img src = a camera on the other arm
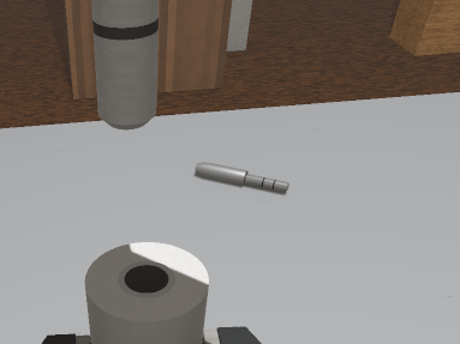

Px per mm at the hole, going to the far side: 4.3
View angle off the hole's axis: 51°
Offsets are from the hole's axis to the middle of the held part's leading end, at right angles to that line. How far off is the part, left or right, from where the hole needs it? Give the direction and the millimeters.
2.2 mm left
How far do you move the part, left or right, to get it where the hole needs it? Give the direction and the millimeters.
2.2 mm right
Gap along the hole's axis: 25.3 mm
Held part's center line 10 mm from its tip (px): [125, 17]
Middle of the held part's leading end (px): [127, 120]
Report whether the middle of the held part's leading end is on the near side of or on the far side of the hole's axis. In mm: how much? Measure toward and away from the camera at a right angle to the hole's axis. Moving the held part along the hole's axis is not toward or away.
3.4 mm to the near side
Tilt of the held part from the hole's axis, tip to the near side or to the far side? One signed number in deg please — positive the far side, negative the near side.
0
